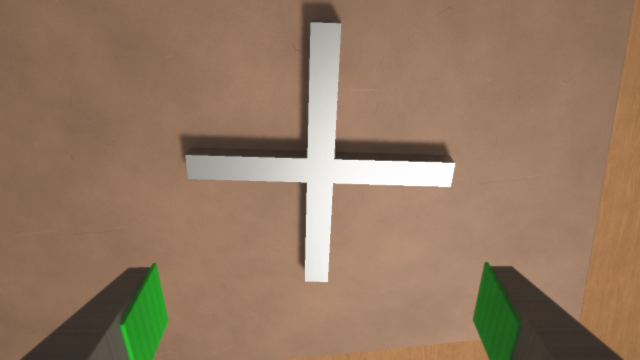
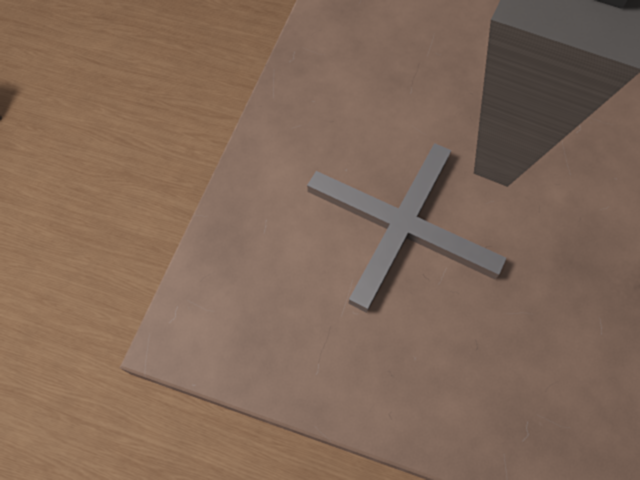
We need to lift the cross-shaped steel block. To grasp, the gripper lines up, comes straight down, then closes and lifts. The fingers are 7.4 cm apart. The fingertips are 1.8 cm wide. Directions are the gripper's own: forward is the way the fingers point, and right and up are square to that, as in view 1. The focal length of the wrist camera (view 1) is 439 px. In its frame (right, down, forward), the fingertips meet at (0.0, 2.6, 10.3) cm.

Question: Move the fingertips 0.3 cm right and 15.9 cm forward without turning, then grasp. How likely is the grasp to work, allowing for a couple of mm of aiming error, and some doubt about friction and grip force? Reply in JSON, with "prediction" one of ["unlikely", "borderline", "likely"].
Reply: {"prediction": "borderline"}
